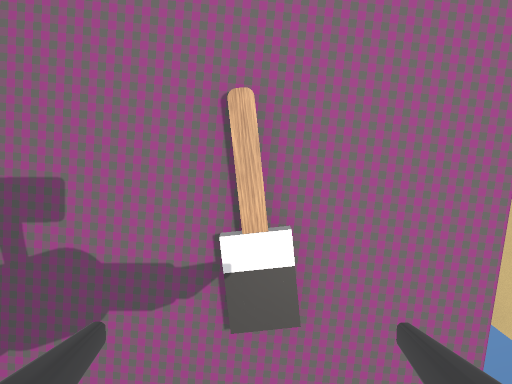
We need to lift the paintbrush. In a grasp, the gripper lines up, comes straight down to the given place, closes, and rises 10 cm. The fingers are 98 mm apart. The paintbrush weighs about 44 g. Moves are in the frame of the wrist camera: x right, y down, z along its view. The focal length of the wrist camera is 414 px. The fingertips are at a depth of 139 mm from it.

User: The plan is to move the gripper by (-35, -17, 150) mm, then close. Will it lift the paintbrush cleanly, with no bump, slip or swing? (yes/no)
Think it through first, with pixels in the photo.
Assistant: Open fingertips: (134, 234) and (274, 235)
Their height above the table: 8 mm
Way in: a finger hits the paintbrush at (278, 241).
Answer: no

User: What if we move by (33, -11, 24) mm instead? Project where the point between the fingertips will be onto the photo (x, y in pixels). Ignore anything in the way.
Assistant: (336, 285)

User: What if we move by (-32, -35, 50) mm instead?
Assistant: (182, 218)

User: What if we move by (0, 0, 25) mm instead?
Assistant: (252, 311)

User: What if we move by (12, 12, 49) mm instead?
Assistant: (278, 323)
